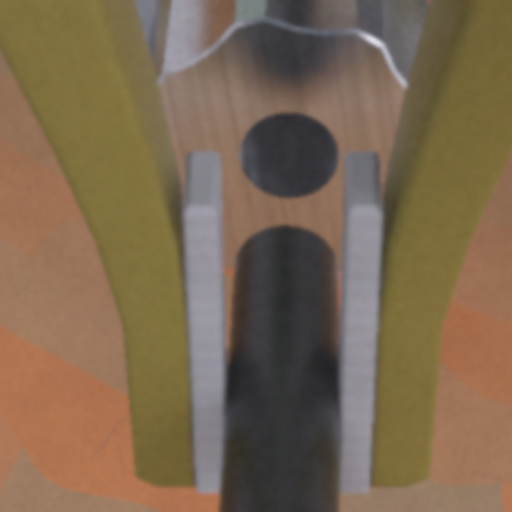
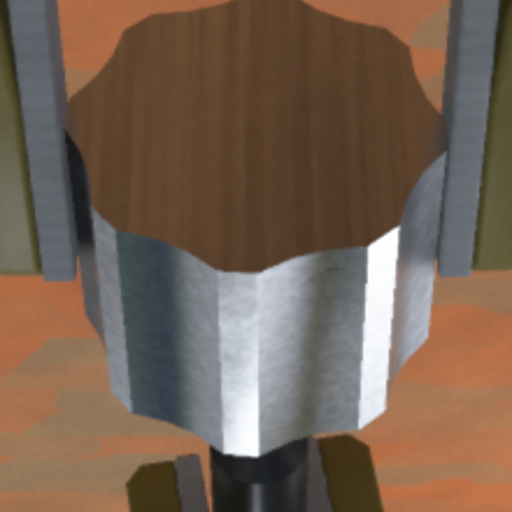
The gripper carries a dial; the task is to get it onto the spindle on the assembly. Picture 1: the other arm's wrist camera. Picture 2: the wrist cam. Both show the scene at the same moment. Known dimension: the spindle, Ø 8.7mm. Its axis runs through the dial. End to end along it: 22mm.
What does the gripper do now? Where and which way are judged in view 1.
It's lined up and straight, so slide it straight on.
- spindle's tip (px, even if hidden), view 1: (286, 258)
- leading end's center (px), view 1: (289, 156)
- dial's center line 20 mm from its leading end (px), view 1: (292, 47)
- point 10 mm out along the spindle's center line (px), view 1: (288, 193)
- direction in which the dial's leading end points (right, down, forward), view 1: [-0.02, 0.67, -0.74]
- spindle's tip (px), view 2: (258, 431)
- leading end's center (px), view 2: (257, 315)
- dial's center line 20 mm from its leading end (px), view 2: (255, 146)
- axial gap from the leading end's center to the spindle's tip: 16.4 mm
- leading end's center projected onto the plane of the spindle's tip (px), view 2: (258, 431)
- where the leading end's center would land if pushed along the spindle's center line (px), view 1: (286, 259)
